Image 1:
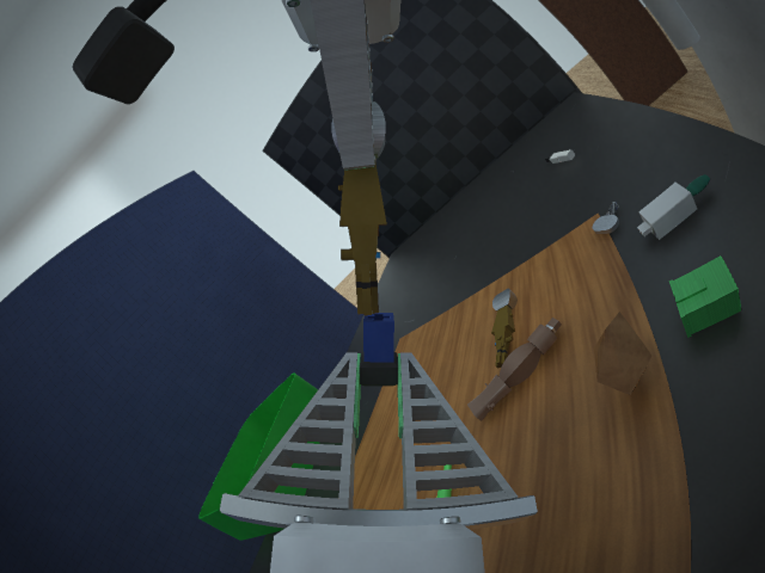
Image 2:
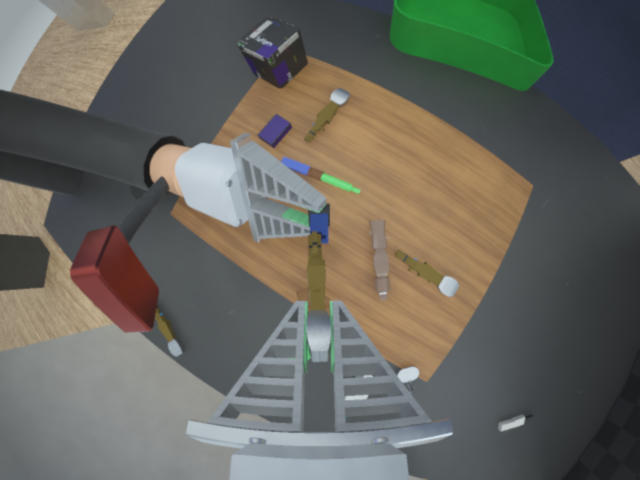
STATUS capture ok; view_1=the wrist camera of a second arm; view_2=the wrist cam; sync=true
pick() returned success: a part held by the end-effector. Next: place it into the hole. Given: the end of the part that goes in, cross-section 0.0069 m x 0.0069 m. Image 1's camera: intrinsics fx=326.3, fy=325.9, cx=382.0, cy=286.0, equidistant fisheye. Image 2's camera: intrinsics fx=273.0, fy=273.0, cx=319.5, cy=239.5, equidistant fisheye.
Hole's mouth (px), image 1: (378, 317)
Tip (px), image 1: (368, 313)
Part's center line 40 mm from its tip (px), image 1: (362, 191)
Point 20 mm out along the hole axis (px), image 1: (378, 258)
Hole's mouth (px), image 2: (319, 237)
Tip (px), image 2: (314, 235)
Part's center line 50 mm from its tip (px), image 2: (317, 313)
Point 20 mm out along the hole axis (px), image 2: (319, 264)
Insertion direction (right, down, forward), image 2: [-0.01, -0.71, 0.70]
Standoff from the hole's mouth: 2.2 mm
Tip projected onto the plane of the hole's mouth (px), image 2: (314, 233)
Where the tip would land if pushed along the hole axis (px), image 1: (368, 319)
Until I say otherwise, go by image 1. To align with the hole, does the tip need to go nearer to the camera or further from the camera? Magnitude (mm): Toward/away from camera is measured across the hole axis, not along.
Further, 2.6 mm
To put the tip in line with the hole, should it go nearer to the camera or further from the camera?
Further
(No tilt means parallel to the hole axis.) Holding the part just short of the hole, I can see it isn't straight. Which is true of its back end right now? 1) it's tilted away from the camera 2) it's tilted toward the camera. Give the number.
1
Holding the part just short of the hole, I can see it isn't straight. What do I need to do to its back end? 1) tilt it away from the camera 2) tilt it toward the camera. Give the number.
2
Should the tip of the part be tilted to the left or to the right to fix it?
The tip should be tilted to the left.
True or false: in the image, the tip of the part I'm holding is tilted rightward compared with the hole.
True
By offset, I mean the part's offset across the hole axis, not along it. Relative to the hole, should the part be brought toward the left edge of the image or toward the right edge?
It should be brought toward the right edge.
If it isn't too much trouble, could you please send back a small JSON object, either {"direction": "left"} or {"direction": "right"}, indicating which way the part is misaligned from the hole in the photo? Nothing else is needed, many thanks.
{"direction": "left"}
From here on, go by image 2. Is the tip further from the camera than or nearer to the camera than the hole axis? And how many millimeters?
Nearer, 3.3 mm
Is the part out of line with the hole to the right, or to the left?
left
